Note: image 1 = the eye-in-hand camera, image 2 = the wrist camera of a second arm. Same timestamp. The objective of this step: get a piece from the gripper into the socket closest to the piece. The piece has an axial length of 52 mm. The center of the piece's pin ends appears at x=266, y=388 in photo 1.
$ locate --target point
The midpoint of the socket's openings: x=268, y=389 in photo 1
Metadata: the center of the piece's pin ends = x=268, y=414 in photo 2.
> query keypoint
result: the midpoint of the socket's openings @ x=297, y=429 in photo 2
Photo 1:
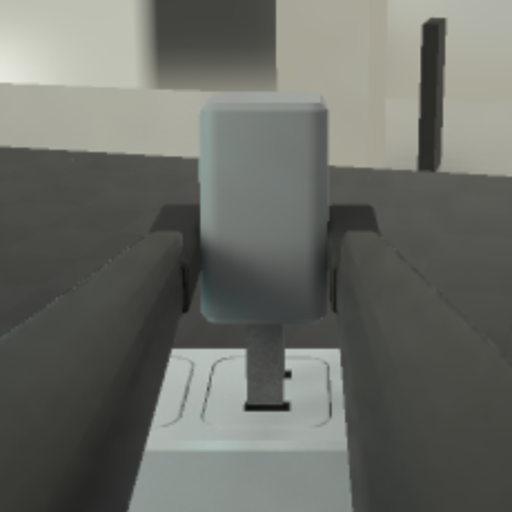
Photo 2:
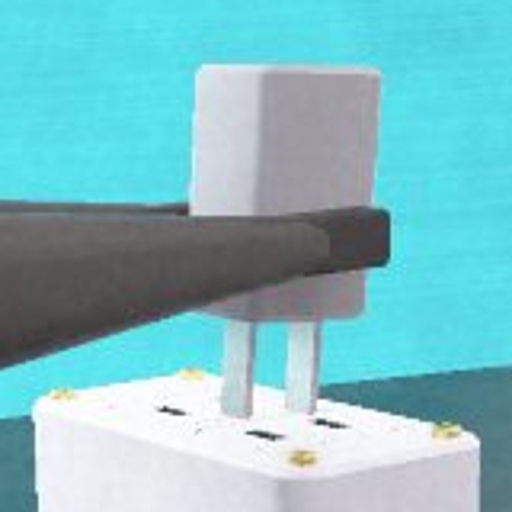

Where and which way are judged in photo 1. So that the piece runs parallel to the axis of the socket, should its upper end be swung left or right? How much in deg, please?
left, 0.3°
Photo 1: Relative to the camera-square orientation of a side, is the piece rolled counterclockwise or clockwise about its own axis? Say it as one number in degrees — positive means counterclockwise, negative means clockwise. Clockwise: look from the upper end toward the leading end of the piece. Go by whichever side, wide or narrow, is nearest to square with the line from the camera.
-2.2
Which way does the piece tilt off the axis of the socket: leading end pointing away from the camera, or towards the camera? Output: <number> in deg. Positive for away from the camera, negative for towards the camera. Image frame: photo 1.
-4.4
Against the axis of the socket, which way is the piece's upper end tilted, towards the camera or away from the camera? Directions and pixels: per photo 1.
away
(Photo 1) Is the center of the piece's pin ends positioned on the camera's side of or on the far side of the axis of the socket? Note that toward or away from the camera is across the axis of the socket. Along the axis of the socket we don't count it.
camera's side
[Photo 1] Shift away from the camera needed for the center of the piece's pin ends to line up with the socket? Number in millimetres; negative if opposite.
5.7
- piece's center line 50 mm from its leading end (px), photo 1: x=265, y=108
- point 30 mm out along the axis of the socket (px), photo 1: x=267, y=234
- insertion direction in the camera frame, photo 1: [0.00, 0.97, 0.25]
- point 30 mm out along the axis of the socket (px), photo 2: x=298, y=235
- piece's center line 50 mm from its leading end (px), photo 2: x=288, y=79
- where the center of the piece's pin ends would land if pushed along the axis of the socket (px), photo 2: x=268, y=434
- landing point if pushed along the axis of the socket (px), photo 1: x=266, y=404
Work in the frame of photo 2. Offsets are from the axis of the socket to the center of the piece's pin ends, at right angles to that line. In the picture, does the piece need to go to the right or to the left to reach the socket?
It needs to go to the right.
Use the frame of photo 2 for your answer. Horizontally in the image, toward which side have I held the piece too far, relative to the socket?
The left.
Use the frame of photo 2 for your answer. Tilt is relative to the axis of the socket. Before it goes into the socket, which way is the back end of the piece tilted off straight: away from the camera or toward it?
The back end is tilted 2.6° away from the camera.
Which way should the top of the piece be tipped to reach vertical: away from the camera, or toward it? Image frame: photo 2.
toward
